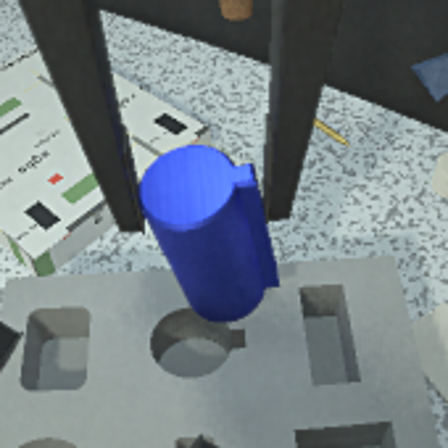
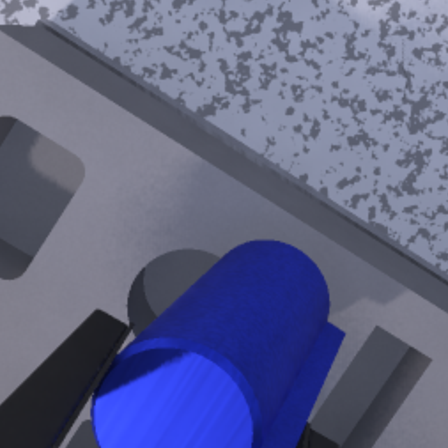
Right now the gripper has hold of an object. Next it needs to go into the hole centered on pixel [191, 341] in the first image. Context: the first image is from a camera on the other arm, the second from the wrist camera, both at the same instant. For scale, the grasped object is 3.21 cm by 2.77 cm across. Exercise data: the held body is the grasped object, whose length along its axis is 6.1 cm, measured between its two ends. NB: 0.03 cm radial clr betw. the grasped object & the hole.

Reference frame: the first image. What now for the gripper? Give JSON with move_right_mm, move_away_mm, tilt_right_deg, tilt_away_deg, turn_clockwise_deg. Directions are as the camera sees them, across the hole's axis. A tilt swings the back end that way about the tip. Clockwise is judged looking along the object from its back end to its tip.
{"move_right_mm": -13.4, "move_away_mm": -14.3, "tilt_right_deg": 9, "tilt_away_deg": 8, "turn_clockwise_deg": 1}
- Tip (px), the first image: (226, 287)
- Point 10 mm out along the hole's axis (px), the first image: (189, 326)
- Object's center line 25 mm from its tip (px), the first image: (212, 251)
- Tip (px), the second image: (269, 298)
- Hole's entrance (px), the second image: (189, 308)
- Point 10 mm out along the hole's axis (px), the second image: (183, 322)
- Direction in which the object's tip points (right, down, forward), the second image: [0.13, -0.18, 0.98]
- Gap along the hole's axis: 1.01 cm
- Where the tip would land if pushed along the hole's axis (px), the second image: (271, 285)
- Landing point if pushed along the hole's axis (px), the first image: (226, 303)
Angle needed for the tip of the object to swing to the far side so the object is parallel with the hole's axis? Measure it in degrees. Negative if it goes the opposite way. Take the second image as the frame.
5
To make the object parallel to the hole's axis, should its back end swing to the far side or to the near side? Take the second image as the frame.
Near side
